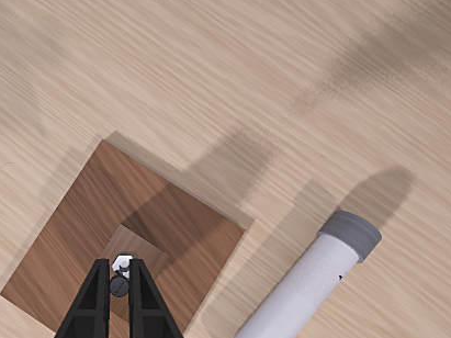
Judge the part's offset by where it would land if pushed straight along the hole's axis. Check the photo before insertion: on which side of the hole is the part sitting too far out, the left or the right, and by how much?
The left, 2.4 mm
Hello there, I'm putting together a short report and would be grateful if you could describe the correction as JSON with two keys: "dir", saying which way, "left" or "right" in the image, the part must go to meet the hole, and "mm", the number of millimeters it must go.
{"dir": "right", "mm": 2.4}
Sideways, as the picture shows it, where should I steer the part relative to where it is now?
Further right
